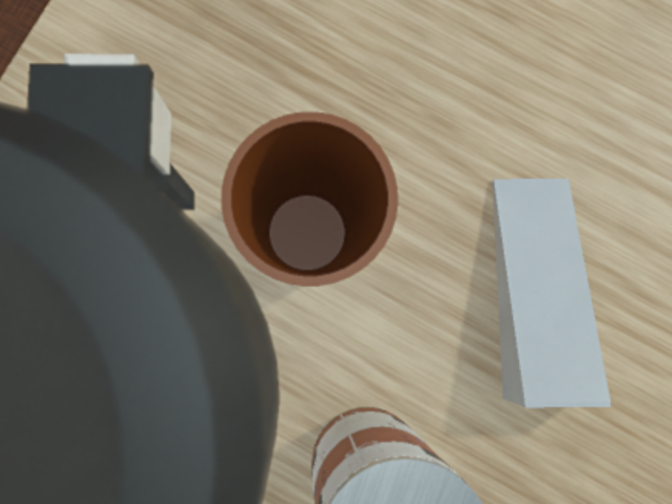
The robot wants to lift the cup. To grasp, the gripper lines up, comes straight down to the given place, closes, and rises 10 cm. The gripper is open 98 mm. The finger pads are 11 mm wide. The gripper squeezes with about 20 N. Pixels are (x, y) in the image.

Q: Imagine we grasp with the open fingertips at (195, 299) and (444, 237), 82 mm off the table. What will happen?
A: It slips out as the fingers close.
